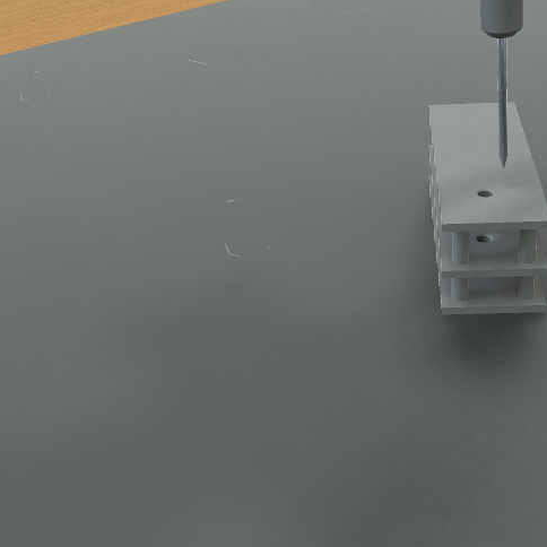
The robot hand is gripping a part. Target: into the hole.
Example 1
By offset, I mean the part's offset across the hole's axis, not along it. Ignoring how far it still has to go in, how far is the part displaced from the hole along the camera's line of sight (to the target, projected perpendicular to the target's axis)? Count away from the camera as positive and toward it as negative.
+4 mm

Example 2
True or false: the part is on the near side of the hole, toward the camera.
False

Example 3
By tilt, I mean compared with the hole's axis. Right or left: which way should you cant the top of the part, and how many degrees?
Right, 3 degrees

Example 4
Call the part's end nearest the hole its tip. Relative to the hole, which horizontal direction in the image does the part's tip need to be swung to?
Left

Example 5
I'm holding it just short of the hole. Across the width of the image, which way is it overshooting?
To the right.
